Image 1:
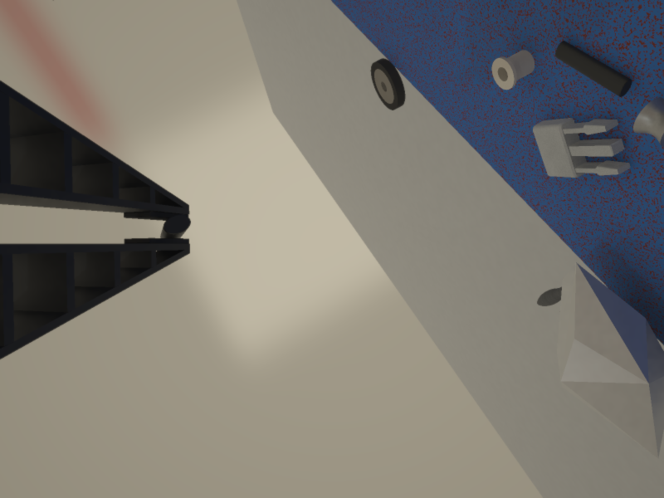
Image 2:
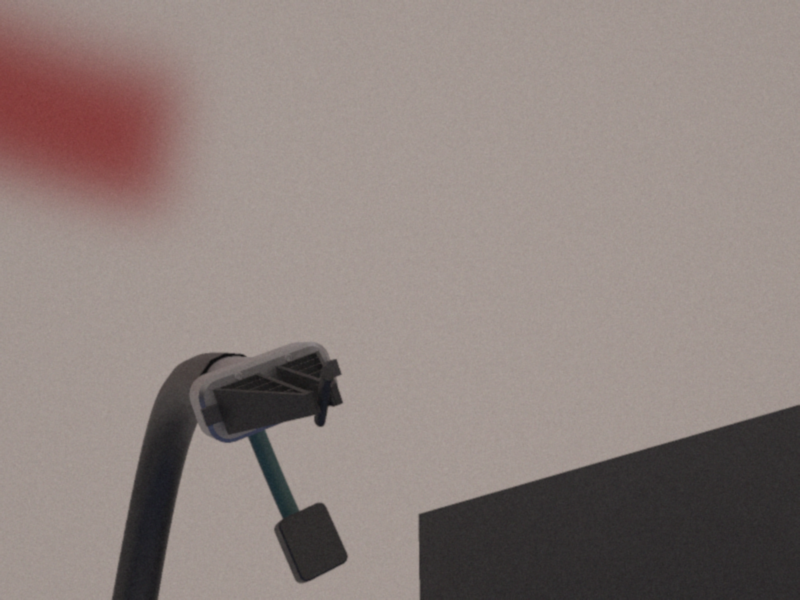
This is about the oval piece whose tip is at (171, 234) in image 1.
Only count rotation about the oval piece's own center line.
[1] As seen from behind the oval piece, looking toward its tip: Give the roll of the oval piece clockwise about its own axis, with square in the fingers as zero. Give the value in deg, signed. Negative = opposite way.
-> -20.9
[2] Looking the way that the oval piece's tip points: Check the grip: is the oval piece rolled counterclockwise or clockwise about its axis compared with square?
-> Counterclockwise
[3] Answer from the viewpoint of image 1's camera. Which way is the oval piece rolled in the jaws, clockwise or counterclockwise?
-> Counterclockwise
